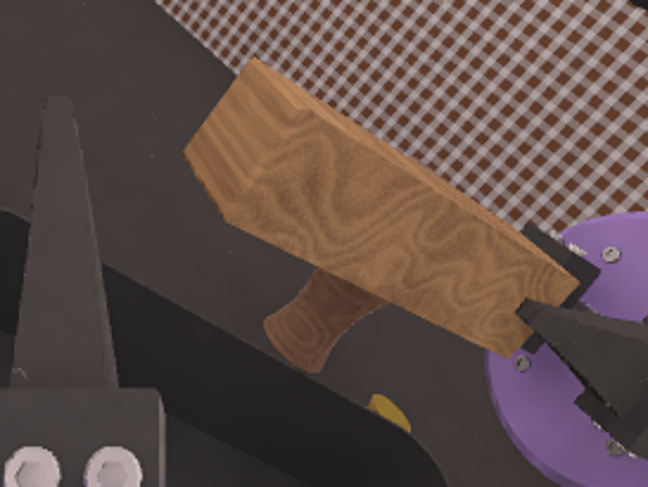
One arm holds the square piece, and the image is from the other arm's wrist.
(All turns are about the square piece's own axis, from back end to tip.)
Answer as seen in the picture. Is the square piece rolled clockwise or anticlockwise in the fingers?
clockwise
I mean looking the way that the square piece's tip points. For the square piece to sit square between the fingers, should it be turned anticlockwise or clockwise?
clockwise
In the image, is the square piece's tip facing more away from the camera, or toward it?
toward
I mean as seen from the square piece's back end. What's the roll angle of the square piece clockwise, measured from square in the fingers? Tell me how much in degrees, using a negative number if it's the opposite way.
-4
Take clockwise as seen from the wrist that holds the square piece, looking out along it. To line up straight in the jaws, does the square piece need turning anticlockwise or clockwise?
clockwise
